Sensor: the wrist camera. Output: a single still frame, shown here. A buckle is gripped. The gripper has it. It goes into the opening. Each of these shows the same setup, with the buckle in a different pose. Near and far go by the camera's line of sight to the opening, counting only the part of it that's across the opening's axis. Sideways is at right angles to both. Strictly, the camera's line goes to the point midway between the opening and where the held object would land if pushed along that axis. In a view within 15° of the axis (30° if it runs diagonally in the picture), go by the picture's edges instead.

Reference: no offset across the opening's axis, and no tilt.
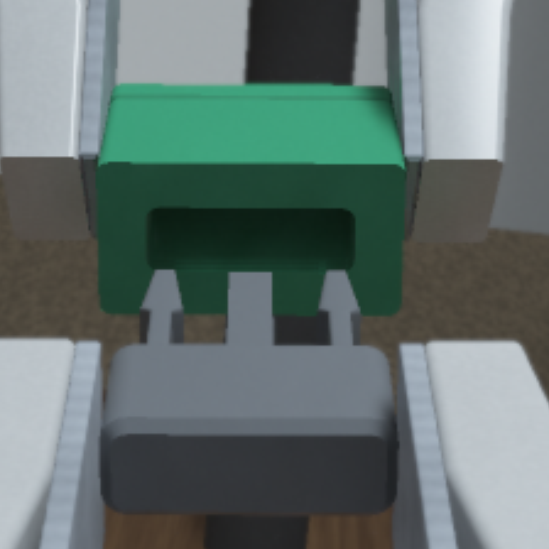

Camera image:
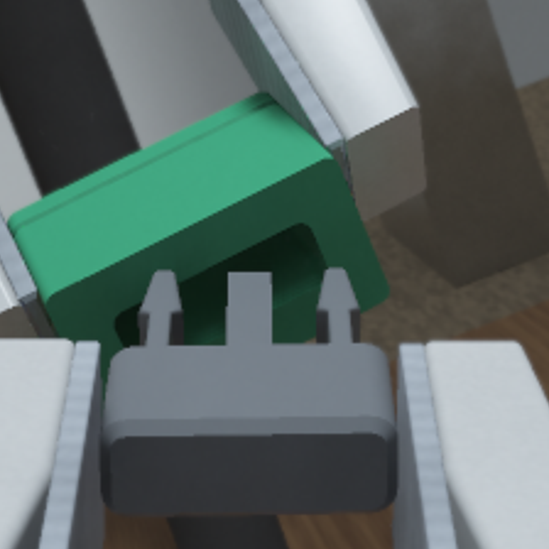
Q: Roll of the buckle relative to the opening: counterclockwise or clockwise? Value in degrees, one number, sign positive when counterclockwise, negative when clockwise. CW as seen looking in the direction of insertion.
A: -20.7

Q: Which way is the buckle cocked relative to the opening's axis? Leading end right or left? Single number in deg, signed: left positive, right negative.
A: -16.3

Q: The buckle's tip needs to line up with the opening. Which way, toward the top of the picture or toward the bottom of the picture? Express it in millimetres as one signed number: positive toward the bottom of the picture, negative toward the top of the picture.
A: 1.0

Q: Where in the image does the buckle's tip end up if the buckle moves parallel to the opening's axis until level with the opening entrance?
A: [241, 286]

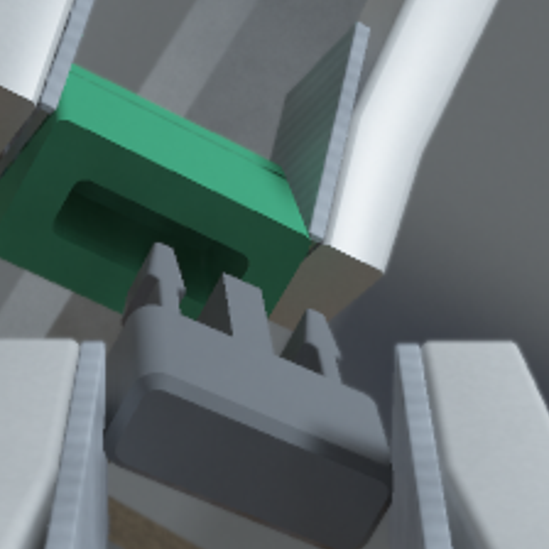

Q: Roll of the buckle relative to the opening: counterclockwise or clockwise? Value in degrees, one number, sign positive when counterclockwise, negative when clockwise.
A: 2.1

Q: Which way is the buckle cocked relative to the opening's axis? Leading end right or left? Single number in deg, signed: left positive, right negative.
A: -2.3

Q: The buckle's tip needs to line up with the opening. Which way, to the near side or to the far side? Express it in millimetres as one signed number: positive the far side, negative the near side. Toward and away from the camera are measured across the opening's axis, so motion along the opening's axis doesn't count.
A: 2.3

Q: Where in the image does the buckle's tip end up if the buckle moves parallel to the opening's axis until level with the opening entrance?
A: [203, 213]

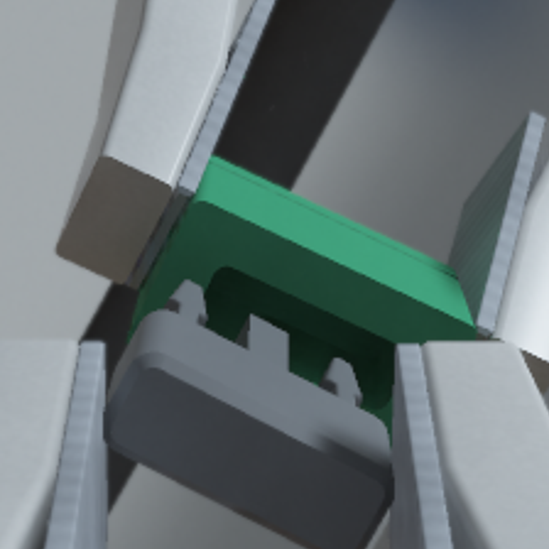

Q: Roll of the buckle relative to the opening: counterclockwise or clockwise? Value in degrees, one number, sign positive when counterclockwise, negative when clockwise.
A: -2.6

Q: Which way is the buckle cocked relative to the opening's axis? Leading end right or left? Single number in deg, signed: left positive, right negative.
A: 0.0

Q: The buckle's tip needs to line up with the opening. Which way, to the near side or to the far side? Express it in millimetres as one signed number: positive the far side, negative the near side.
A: 0.5

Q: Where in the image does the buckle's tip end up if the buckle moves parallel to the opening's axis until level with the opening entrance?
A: [254, 333]

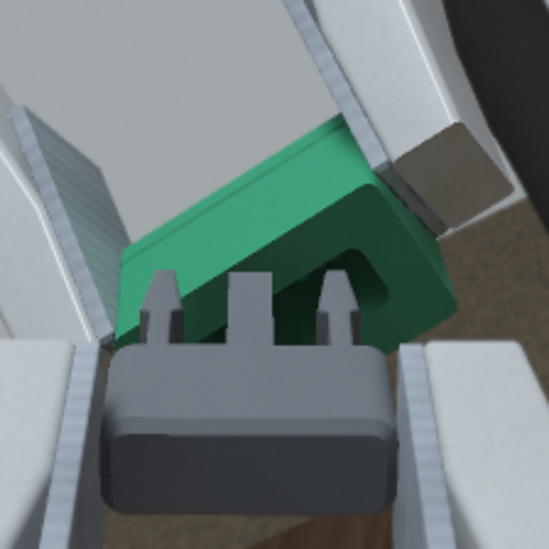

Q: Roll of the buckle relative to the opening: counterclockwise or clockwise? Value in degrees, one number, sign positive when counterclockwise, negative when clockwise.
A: -33.8

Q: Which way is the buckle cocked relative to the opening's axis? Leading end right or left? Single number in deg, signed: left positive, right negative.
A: -2.3

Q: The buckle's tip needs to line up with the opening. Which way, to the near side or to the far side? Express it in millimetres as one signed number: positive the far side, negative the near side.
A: 6.9

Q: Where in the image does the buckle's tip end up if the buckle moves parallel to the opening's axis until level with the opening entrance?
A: [247, 267]

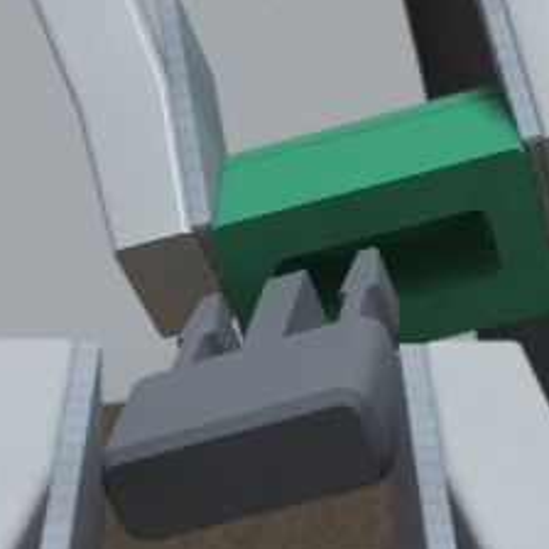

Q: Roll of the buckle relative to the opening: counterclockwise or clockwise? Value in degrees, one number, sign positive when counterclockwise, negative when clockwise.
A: 5.7

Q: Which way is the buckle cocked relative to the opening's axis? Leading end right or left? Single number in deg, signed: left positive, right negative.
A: -8.8

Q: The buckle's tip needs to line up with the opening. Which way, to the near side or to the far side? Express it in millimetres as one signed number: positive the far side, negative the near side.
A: -1.8

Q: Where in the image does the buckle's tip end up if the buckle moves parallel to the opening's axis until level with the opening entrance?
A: [299, 289]

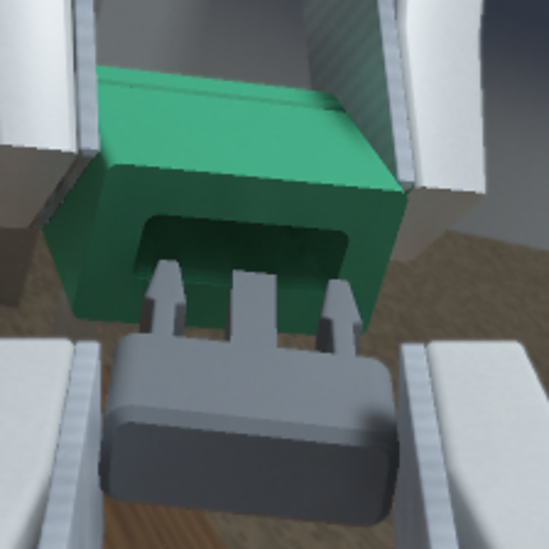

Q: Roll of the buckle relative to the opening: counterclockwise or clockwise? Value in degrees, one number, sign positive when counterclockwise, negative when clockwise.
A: 6.9

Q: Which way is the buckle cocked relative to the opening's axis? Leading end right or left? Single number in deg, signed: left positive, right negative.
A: -12.4

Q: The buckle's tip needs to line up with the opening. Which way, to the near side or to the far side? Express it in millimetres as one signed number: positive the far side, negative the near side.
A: -1.7

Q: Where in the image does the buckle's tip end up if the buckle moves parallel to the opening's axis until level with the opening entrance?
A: [236, 273]

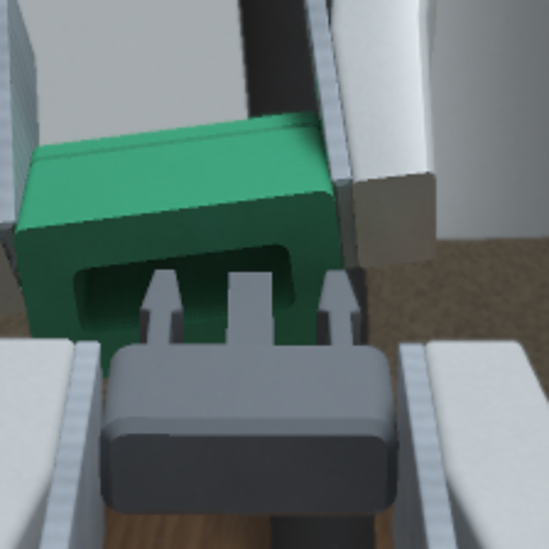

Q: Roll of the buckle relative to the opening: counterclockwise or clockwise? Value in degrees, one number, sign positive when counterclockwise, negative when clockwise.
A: -7.6

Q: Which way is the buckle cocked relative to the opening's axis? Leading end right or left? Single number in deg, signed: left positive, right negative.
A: -1.7

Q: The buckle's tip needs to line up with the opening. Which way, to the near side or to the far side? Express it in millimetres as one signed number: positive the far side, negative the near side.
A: 0.8

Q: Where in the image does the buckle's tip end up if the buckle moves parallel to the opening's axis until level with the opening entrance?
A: [249, 280]
